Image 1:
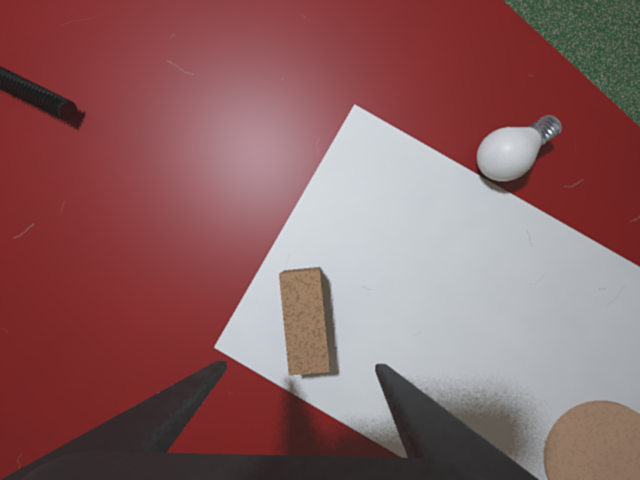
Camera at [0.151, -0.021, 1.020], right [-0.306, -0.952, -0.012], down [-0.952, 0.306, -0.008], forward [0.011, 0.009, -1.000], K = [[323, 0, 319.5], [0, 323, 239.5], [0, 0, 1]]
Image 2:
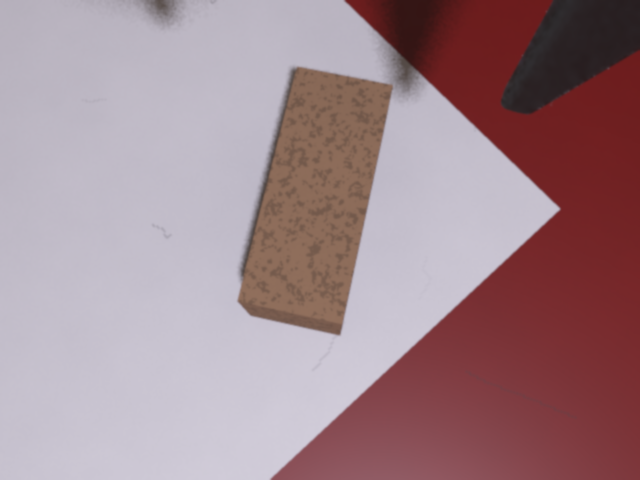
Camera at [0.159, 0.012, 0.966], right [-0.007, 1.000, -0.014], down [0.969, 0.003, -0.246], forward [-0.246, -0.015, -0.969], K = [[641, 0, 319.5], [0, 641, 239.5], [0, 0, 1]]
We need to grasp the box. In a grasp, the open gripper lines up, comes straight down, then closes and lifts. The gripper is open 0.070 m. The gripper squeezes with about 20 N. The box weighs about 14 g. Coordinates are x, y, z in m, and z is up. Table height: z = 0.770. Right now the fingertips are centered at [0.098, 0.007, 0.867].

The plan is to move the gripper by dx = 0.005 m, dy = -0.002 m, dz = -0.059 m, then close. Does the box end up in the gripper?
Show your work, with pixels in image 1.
Open fingertips: [254, 323] and [361, 325]
Their height above the table: 0.037 m
Way in: clear.
Between the pads: nothing. They close 0.008 m short of it.
Answer: No
